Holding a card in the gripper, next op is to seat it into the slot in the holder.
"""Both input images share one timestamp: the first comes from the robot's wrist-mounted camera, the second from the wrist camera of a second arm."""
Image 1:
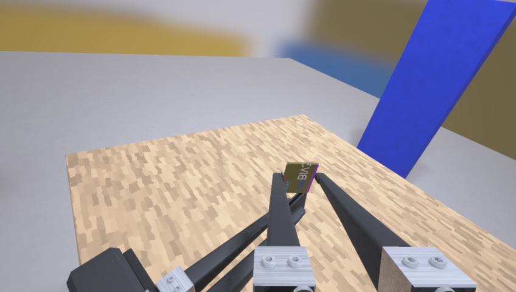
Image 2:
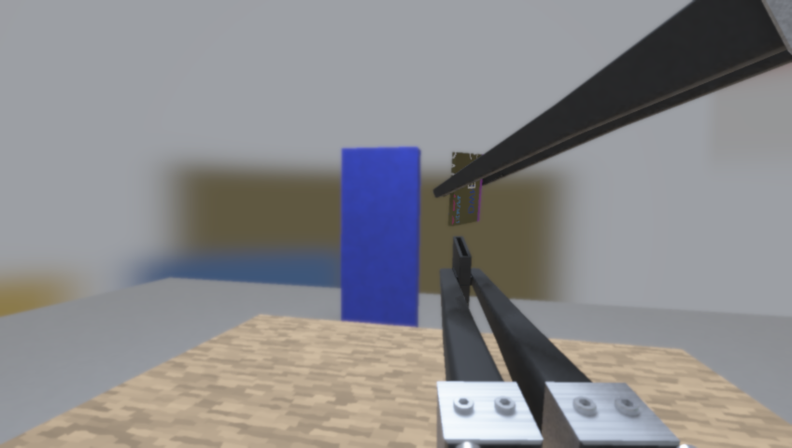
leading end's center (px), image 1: (293, 191)
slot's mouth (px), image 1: (296, 197)
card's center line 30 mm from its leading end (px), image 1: (302, 165)
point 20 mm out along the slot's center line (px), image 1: (298, 183)
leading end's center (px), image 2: (464, 223)
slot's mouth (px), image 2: (461, 245)
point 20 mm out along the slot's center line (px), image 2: (463, 206)
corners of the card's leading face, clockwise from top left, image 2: (447, 225), (475, 220), (479, 221), (451, 226)
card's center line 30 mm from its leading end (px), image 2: (468, 157)
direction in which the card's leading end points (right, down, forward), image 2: [-0.04, 0.99, 0.16]
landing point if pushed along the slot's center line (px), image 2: (463, 249)
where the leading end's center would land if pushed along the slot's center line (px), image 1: (292, 201)

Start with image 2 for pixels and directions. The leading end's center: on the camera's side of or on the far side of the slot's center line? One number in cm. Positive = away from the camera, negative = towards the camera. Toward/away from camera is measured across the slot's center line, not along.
-0.5

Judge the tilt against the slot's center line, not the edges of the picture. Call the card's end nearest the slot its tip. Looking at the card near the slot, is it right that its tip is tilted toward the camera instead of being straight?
Yes

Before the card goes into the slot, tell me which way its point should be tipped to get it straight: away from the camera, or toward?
Away

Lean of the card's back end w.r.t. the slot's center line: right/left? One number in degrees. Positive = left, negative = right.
-1

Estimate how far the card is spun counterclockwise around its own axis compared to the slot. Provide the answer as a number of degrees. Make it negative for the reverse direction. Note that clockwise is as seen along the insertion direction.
-40

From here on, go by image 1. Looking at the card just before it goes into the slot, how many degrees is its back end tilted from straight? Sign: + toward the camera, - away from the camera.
-6°

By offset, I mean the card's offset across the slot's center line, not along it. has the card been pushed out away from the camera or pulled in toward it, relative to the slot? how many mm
pulled in toward the camera, 4 mm

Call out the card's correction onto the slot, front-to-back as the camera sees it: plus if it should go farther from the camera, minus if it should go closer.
+4 mm
